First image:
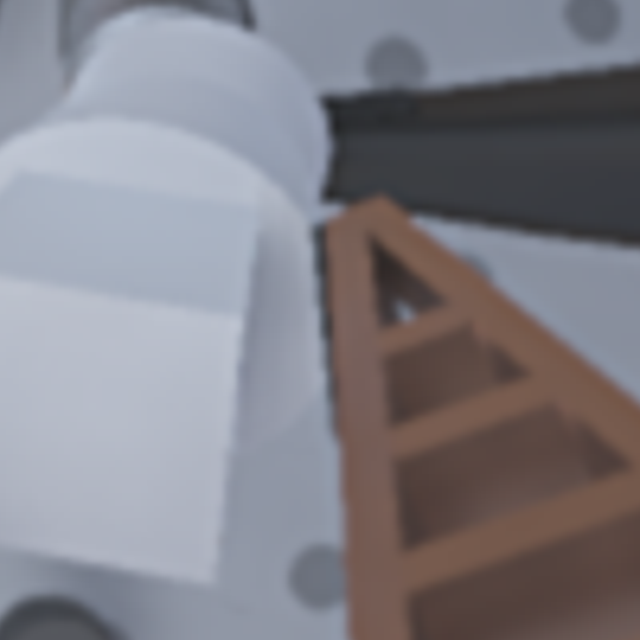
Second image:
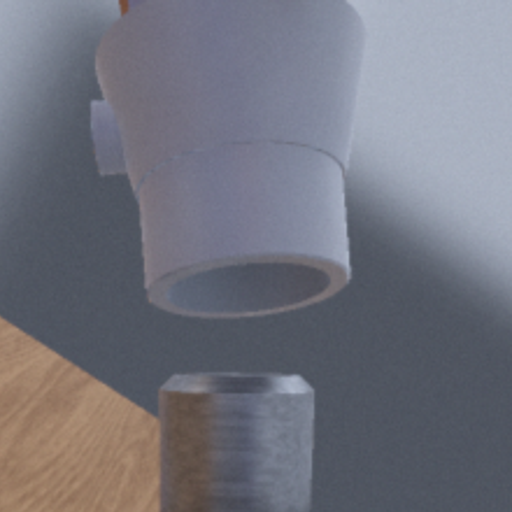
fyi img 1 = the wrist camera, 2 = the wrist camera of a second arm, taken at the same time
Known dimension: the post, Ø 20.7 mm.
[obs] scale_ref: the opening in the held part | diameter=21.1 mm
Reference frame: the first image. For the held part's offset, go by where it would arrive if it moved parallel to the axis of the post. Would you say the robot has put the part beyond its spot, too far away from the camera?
No
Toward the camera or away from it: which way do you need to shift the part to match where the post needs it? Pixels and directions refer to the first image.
Away
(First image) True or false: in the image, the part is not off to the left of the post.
True
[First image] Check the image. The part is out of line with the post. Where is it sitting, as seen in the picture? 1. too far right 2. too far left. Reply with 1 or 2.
1
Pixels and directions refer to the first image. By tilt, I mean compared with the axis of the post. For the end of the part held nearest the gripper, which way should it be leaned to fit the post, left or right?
right
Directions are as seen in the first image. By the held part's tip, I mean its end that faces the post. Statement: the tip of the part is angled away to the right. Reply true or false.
true
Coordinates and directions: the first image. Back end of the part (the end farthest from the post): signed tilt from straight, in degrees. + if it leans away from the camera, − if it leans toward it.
4°
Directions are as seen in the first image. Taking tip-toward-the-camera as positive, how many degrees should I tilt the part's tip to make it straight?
-4 degrees
